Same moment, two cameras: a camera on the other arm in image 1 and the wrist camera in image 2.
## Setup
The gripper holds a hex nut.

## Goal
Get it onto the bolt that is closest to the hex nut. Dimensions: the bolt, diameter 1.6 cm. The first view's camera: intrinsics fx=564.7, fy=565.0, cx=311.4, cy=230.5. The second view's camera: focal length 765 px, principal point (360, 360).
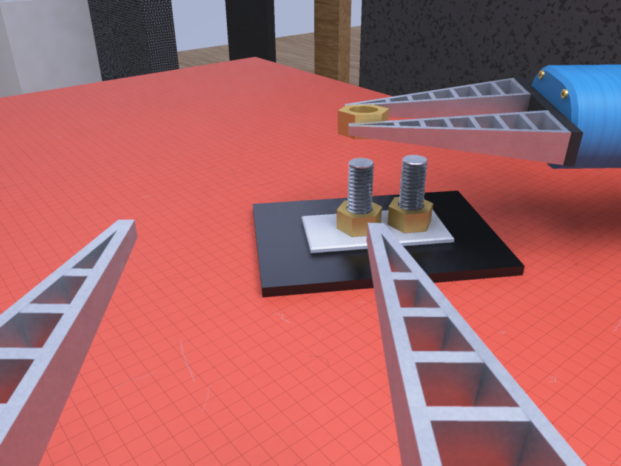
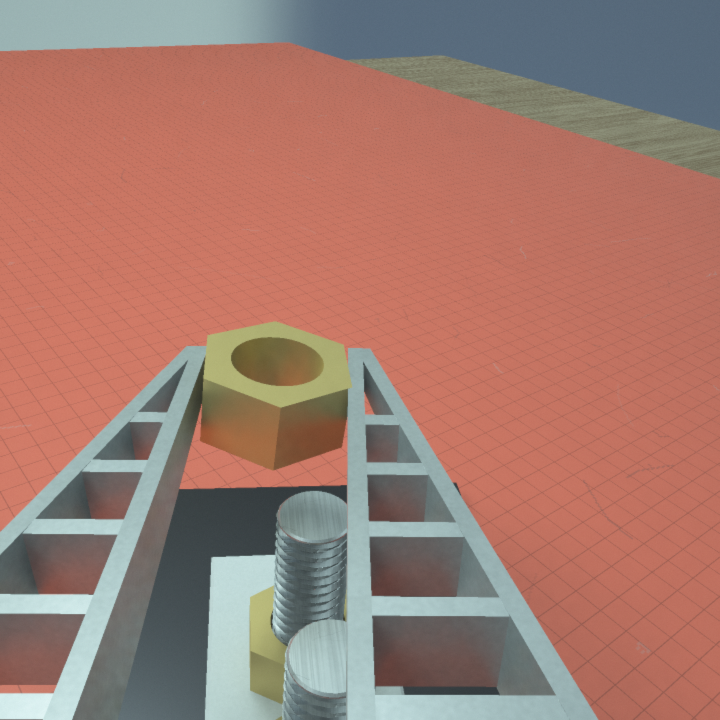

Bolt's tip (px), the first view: (361, 162)
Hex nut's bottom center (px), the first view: (362, 132)
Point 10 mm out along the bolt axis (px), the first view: (362, 146)
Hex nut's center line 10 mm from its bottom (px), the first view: (363, 115)
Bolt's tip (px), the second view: (315, 514)
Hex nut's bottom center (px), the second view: (271, 421)
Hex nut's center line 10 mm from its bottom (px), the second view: (276, 377)
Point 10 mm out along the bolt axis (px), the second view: (318, 476)
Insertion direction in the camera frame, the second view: [-0.08, 0.86, 0.51]
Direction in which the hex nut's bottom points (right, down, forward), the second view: [-0.15, 0.85, 0.50]
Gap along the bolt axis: 21.9 mm
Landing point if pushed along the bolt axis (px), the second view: (268, 509)
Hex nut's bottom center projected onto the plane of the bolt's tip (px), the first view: (361, 168)
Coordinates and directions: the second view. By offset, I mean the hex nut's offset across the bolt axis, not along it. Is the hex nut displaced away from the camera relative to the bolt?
Yes
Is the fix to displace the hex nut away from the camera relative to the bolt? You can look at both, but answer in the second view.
No
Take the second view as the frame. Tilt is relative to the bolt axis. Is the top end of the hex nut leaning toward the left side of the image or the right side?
Right side
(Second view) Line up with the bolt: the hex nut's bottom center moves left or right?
Right
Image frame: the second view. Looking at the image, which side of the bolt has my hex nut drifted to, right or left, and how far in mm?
Left, 9.6 mm
